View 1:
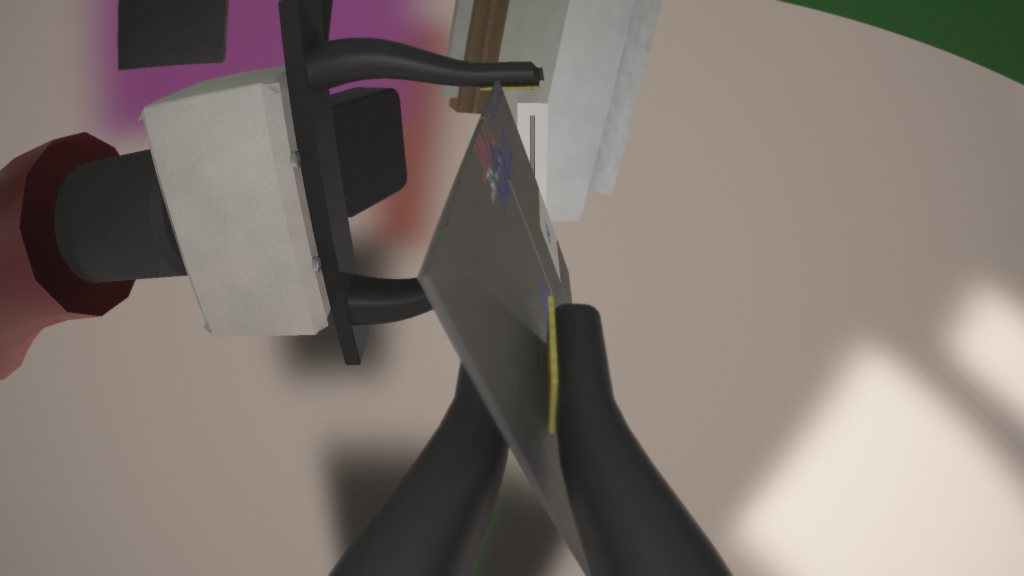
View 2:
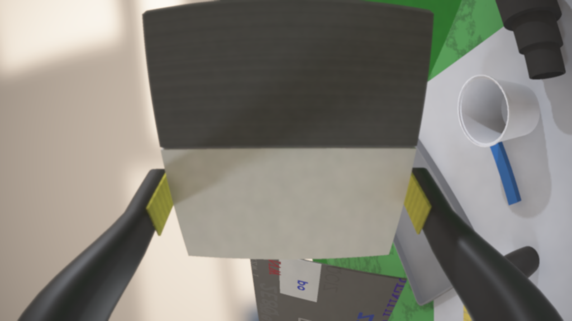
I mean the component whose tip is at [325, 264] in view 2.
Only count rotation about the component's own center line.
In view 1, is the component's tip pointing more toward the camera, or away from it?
Away

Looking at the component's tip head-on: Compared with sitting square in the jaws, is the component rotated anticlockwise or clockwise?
Clockwise

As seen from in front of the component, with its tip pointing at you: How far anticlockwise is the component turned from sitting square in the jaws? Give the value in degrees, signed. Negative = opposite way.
-19

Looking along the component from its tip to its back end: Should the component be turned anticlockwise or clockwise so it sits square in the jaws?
Anticlockwise

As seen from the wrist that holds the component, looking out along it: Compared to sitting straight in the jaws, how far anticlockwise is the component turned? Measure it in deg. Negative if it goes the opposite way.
19
